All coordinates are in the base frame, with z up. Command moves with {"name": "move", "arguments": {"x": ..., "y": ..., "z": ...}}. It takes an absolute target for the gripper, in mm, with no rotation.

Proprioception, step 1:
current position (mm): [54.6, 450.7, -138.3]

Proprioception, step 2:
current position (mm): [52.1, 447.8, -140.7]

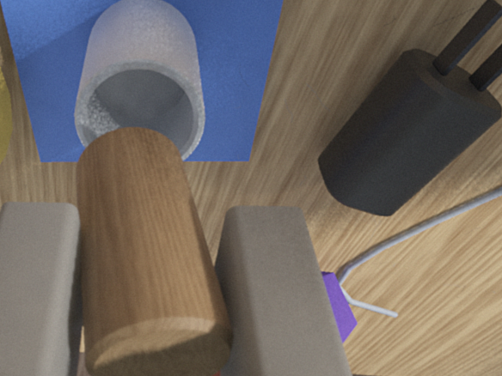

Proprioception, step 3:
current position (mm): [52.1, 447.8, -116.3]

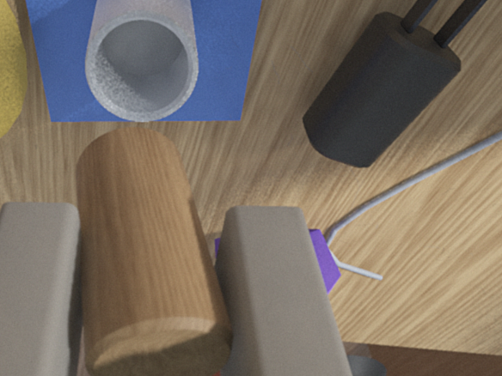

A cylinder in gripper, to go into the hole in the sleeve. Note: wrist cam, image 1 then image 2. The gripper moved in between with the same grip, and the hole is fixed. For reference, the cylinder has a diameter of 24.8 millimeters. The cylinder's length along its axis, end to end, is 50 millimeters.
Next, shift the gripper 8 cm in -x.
{"name": "move", "arguments": {"x": -27.9, "y": 447.8, "z": -116.3}}
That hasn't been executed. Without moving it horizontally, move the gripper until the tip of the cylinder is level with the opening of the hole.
{"name": "move", "arguments": {"x": 52.1, "y": 447.8, "z": -149.5}}
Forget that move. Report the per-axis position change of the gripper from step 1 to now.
[-2.5, -2.9, 22.0]
